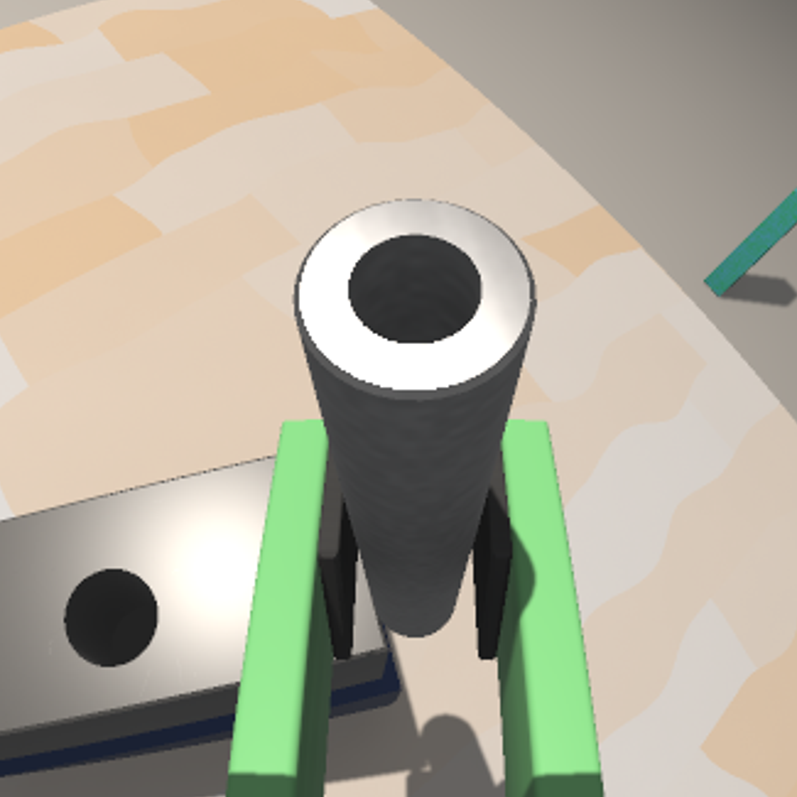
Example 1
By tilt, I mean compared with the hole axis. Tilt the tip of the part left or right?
Left
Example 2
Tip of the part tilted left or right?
Right
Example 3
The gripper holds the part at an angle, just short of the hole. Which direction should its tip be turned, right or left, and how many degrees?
Left, 4 degrees
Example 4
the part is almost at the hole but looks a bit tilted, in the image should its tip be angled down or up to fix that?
its tip should be angled down.
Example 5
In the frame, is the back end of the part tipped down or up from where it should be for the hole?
down
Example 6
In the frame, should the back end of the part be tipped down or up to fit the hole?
up
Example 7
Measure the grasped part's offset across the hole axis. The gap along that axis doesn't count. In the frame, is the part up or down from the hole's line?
It's up from the line in the frame.
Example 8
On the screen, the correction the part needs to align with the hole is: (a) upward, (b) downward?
(b) downward
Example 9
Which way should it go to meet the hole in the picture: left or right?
Left
